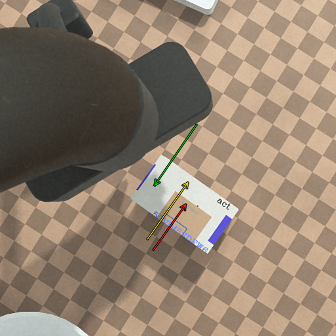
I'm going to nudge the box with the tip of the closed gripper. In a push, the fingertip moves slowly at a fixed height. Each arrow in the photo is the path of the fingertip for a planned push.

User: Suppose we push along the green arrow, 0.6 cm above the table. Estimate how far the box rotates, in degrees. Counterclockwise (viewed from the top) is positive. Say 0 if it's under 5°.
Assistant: 38

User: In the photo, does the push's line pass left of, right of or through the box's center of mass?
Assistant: Left of it

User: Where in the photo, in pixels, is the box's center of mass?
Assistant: (186, 203)

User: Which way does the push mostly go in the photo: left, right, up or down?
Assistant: down

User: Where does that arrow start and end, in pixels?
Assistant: From (196, 124) to (154, 185)
